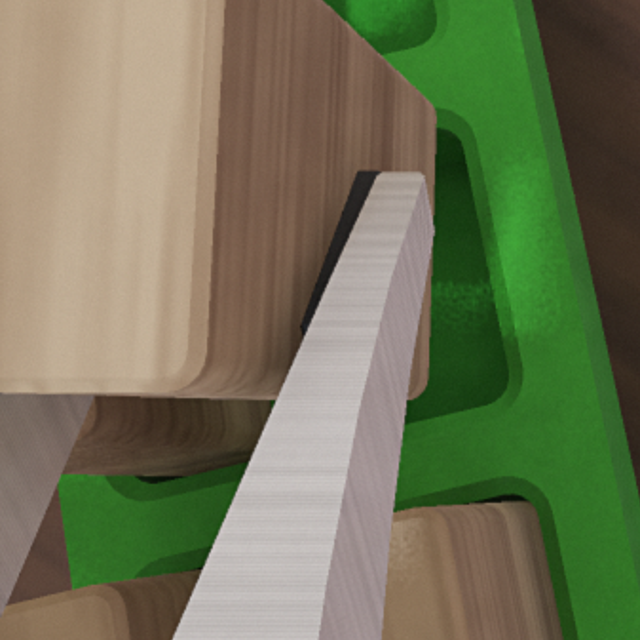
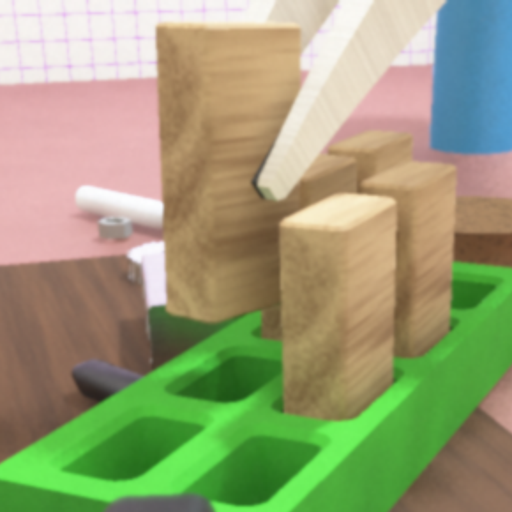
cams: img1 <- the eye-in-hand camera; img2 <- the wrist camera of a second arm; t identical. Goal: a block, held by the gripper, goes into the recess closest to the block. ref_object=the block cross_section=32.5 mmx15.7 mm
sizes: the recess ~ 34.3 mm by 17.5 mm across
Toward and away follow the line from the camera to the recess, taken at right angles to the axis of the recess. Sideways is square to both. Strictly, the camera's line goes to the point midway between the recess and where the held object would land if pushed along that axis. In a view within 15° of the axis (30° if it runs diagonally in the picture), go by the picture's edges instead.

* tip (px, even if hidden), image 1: [360, 246]
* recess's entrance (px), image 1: [409, 272]
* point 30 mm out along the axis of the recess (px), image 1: [333, 226]
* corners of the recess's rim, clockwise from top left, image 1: [311, 150], [454, 117], [511, 397], [363, 432]
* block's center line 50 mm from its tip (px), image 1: [165, 165]
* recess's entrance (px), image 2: [234, 372]
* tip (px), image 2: [234, 306]
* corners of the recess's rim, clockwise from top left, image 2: [166, 390], [235, 346], [296, 355], [233, 401]
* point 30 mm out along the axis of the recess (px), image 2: [228, 250]
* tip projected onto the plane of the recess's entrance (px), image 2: [237, 373]
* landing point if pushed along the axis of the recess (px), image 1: [400, 270]
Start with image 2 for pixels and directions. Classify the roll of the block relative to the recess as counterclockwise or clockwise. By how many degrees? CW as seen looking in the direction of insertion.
clockwise, 13 degrees
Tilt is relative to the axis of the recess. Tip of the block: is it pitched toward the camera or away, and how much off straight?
Toward, 2°
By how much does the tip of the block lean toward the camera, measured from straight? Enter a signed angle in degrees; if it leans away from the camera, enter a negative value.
2°
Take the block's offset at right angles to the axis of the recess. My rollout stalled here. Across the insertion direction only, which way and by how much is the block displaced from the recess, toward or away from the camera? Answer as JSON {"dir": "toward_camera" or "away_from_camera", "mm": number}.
{"dir": "toward_camera", "mm": 0.9}
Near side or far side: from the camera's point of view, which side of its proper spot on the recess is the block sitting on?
Near side
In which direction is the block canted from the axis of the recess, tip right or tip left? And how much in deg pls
left, 2 degrees
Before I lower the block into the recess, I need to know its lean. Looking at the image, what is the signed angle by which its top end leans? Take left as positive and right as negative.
-2°
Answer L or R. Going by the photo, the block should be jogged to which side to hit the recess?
L
